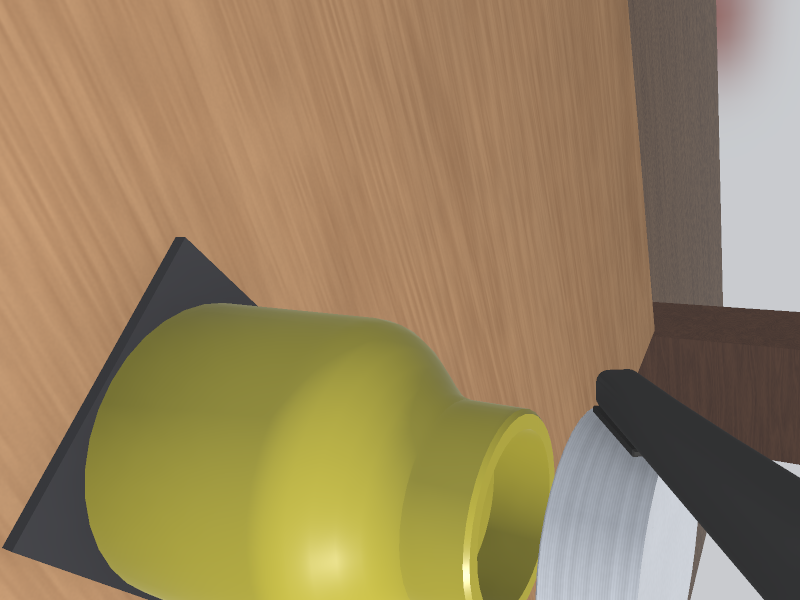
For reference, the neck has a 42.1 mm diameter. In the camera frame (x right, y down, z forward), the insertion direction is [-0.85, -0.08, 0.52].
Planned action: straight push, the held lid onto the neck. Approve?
Yes. It's lined up and straight, so guide it straight on.
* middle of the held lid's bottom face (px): (583, 535)
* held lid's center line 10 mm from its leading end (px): (639, 548)
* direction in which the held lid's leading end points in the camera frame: [-0.85, -0.08, 0.52]
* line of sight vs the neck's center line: 70 degrees
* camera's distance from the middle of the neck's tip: 14.9 cm
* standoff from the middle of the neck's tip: 12.8 mm
